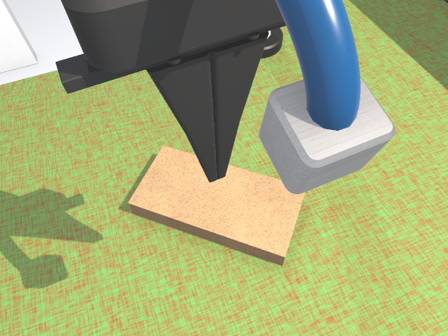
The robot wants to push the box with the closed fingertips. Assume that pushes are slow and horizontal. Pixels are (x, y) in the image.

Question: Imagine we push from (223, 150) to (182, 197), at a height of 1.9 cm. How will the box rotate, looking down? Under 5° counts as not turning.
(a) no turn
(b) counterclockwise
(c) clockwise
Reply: b
